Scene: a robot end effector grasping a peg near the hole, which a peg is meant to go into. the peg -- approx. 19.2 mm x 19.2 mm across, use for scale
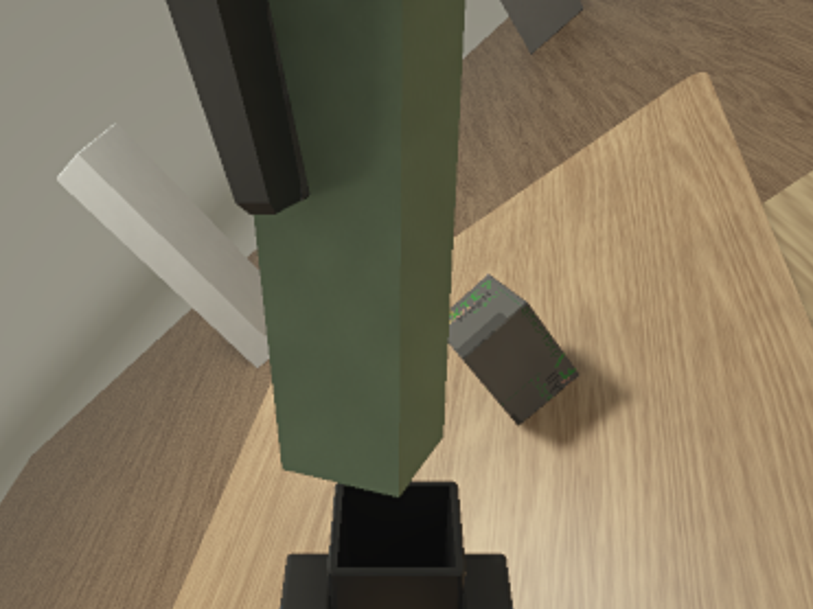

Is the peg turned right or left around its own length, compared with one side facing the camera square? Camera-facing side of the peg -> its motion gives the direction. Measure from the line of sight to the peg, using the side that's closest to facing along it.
Left
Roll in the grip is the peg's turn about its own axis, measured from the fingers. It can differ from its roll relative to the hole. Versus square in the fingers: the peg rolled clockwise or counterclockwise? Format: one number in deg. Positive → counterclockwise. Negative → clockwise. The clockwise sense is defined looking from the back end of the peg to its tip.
+5
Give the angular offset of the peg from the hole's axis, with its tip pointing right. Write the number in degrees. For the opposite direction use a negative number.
-1
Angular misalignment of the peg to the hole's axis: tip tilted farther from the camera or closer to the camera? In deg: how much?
Closer, 10 degrees
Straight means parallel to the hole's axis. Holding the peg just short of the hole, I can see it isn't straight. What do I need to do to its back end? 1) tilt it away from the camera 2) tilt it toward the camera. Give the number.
2
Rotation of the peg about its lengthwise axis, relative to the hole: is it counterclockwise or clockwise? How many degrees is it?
Clockwise, 23 degrees
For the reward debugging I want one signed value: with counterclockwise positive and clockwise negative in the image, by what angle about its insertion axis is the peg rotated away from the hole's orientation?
-23°
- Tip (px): (365, 452)
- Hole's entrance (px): (396, 523)
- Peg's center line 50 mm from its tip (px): (356, 75)
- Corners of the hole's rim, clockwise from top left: (343, 484), (449, 484), (456, 566), (336, 566)
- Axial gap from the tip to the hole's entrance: 17.0 mm
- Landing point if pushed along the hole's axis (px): (368, 526)
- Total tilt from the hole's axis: 11 degrees
